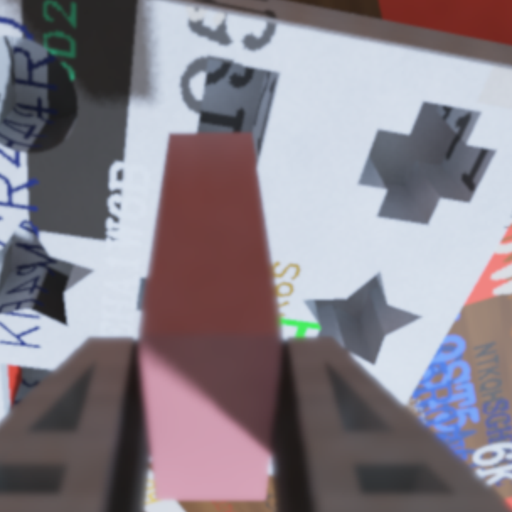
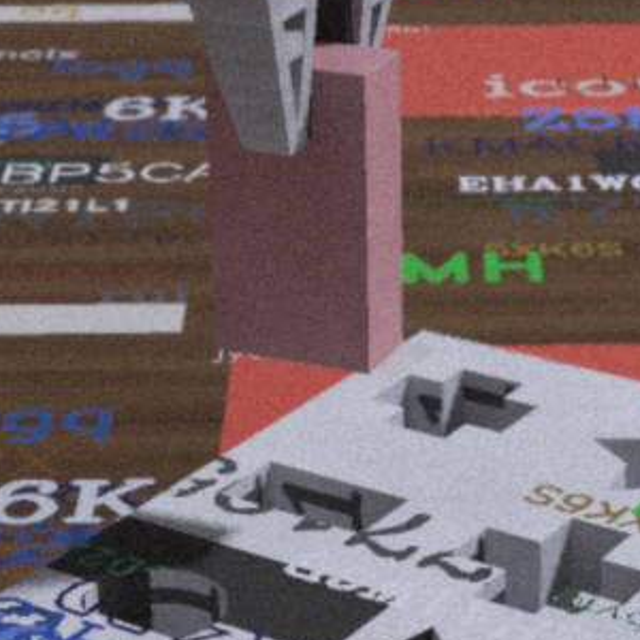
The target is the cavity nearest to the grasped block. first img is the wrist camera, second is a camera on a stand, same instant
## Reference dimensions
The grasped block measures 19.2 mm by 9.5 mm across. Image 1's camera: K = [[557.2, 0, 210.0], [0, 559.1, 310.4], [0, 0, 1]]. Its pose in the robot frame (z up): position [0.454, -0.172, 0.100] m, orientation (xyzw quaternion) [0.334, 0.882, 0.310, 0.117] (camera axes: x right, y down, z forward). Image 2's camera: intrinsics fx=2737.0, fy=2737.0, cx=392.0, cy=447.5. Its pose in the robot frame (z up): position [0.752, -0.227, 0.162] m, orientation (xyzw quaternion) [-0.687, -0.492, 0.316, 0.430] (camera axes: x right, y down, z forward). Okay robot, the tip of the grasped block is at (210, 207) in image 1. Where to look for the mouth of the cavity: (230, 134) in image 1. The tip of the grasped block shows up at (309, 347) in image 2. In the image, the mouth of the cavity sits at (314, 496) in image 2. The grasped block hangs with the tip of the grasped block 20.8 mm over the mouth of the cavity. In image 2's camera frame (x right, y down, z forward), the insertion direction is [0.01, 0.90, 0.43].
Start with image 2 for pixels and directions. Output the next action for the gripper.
Twist the grasped block 9.9 degrees clockwise, as seen from its back end. Shift the grasped block 3 mm away from the viewer. Then guide it straight in.
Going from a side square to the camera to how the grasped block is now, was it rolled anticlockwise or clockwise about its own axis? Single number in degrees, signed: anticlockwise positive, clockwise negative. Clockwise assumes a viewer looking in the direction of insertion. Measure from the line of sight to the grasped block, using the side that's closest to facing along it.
-25.2
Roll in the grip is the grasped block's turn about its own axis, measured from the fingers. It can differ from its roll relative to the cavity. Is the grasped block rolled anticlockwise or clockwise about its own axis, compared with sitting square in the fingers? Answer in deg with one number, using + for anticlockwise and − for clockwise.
0.0
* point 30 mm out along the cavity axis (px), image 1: (238, 237)
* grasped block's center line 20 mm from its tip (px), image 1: (210, 307)
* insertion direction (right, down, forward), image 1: [0.00, -0.63, 0.78]
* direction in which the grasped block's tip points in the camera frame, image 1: [0.00, -0.63, 0.78]
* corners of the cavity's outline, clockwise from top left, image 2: (220, 493), (270, 461), (409, 499), (360, 534)
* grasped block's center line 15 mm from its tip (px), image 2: (306, 224)
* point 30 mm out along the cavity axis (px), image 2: (308, 261)
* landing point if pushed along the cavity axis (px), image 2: (313, 509)
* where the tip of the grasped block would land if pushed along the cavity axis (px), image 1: (210, 142)
